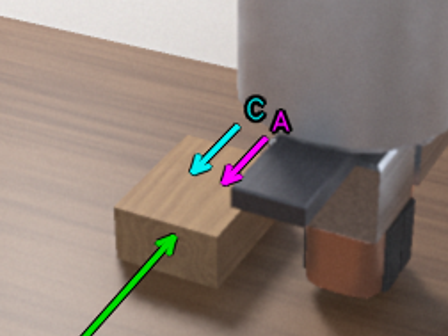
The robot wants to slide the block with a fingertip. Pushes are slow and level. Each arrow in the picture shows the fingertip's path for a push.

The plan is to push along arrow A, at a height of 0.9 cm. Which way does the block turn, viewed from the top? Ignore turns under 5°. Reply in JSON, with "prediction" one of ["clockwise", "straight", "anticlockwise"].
{"prediction": "straight"}
